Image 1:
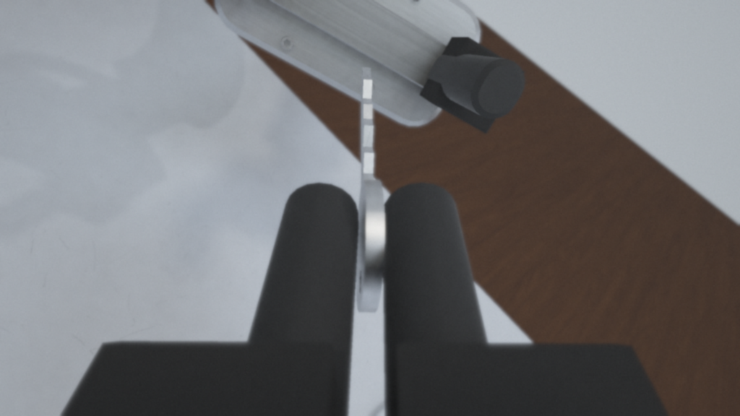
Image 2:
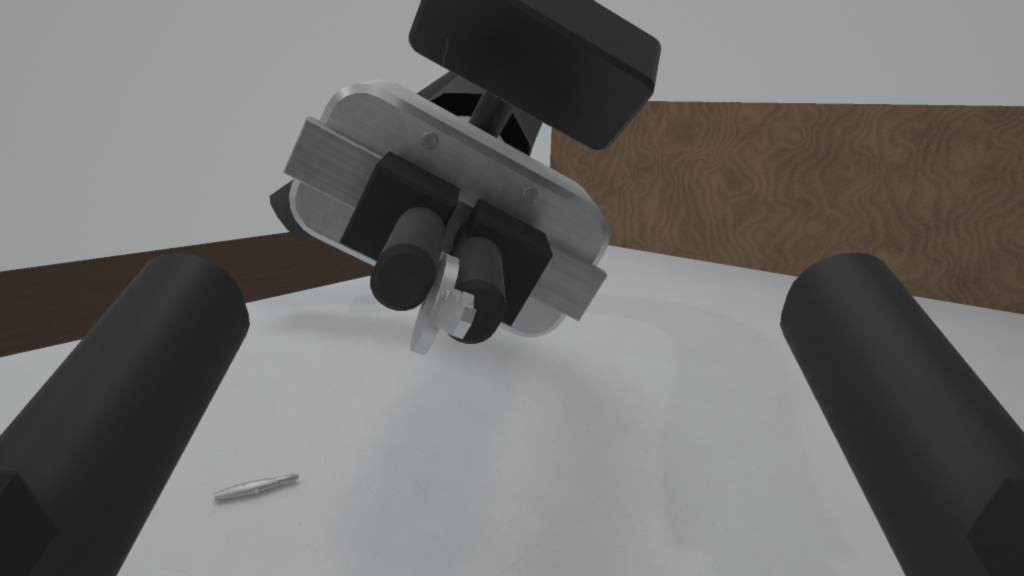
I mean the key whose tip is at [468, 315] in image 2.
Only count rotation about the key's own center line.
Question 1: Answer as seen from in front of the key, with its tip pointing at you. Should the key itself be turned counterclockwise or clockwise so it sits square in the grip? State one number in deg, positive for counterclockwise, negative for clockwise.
-6
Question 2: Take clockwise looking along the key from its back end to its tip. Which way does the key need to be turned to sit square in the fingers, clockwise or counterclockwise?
Counterclockwise
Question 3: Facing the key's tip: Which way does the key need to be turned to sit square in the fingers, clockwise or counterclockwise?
Clockwise
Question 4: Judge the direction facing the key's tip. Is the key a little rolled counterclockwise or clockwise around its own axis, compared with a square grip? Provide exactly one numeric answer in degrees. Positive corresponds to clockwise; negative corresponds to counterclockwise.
-6
